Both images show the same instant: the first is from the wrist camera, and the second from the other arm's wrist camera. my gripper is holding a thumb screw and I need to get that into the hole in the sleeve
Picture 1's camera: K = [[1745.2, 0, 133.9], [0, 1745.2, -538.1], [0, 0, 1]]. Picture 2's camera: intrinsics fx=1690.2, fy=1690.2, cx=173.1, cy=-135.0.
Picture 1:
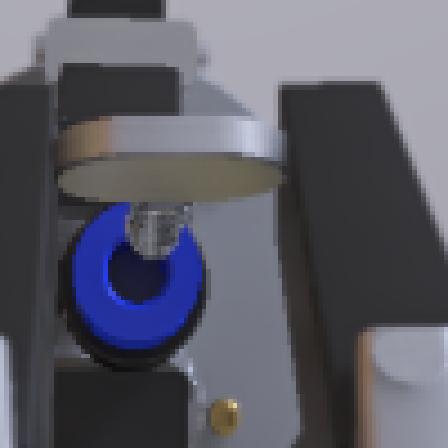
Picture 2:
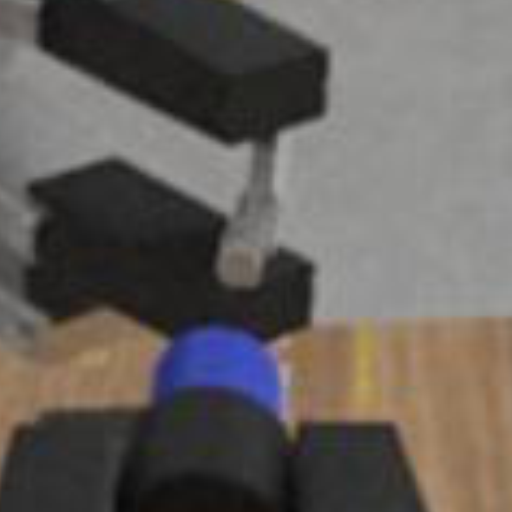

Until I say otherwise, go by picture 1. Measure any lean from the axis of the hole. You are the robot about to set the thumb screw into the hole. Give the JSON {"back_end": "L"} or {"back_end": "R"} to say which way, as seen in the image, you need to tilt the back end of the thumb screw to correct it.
{"back_end": "L"}

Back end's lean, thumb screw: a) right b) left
a

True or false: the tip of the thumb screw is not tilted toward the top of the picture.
True
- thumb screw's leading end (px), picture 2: [238, 268]
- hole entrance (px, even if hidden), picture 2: [217, 387]

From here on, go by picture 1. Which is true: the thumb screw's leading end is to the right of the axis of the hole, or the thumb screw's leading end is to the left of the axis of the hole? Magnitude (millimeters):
1 mm right

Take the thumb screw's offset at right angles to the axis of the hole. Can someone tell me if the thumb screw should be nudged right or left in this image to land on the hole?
It should be nudged left.
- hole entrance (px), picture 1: [137, 270]
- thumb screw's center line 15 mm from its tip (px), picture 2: [260, 201]
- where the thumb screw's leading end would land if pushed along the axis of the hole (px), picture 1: [144, 257]
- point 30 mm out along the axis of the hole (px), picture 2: [231, 236]
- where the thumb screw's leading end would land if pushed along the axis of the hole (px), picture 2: [229, 381]

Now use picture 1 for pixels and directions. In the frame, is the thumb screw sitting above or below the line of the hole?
Above

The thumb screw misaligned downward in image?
No
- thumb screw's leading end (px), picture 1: [152, 230]
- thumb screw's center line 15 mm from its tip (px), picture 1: [164, 182]
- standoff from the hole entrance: 22 mm

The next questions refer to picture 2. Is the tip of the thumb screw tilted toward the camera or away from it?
away

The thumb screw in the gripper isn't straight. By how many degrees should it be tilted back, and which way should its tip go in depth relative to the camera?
2°, tip toward the camera

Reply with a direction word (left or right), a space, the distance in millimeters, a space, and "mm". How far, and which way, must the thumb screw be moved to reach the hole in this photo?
left 1 mm

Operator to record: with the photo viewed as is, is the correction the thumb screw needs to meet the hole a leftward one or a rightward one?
Leftward
